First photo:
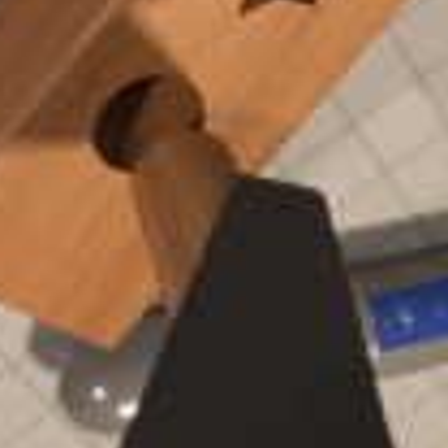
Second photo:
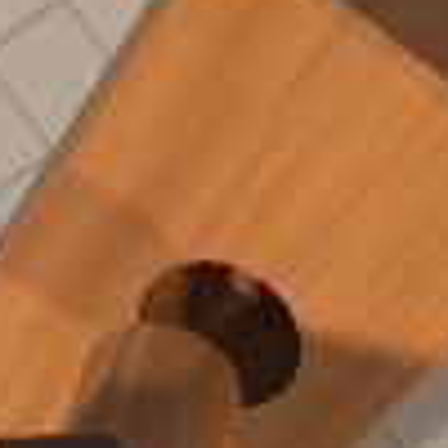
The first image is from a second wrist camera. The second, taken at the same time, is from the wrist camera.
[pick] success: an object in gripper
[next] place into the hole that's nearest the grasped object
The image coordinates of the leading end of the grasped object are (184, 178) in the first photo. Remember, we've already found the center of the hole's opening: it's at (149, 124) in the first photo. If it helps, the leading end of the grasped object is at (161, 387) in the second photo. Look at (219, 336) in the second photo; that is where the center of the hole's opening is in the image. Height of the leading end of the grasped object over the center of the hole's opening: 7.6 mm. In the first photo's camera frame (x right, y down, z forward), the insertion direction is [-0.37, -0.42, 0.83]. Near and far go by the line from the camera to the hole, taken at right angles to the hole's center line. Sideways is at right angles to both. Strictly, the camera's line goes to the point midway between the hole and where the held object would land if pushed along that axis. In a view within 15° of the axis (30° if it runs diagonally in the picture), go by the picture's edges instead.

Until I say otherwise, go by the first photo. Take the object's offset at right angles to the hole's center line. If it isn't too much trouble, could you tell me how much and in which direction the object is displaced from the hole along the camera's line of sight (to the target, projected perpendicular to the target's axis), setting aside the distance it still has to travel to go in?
1 mm away from the camera

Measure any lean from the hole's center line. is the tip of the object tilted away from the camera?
yes

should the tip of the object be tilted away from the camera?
no

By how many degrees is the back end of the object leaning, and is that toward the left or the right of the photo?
4.1°, toward the left.

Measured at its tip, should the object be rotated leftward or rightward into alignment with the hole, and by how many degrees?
Leftward, 4.1°
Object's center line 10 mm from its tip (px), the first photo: (206, 240)
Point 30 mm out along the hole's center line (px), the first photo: (258, 340)
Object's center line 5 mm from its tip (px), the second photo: (143, 439)
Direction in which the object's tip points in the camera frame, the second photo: [0.26, -0.71, 0.65]
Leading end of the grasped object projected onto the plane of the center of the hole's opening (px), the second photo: (202, 323)
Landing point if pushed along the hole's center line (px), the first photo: (159, 130)

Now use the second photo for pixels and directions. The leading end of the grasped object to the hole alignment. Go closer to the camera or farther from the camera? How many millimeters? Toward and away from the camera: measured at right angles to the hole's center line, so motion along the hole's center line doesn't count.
0 mm
